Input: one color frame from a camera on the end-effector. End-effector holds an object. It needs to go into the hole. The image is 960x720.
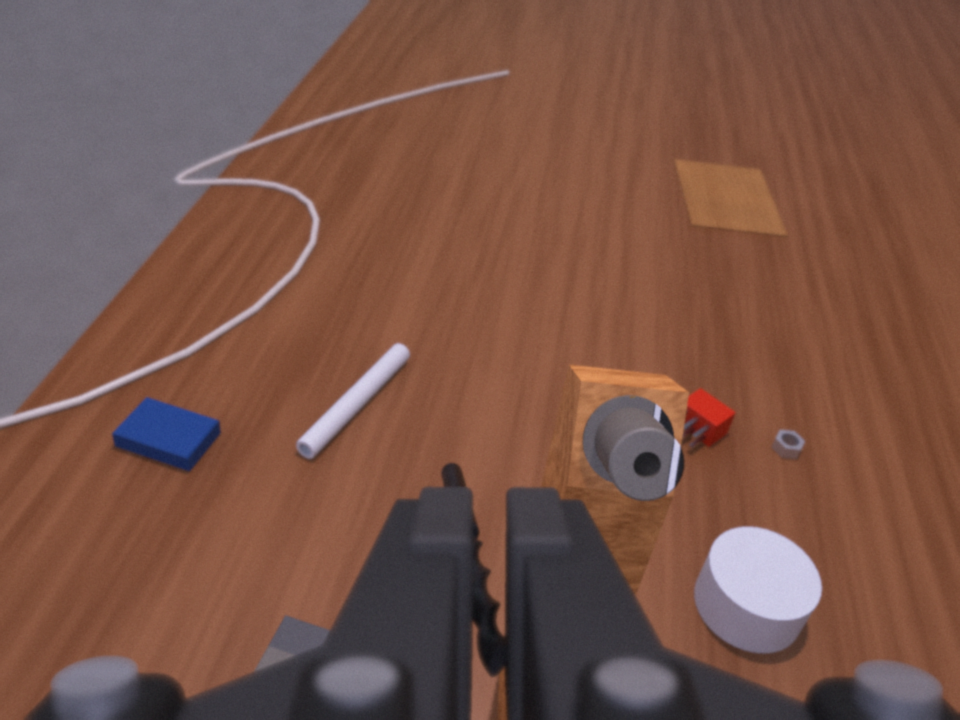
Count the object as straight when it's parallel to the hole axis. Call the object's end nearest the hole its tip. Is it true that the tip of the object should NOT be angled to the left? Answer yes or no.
yes
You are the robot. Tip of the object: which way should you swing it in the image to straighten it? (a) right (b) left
a
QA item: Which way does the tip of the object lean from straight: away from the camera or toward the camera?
The tip leans 3° toward the camera.
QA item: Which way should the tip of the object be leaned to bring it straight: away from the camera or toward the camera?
The tip should be leaned 3° away from the camera.
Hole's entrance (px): (647, 465)
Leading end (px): (451, 472)
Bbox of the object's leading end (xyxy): [441, 462, 462, 482]
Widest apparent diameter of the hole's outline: 28 px
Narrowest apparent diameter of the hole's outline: 26 px
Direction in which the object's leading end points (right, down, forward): [-0.11, -0.18, 0.98]
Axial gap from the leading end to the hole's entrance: 1.6 mm
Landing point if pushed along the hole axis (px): (451, 469)
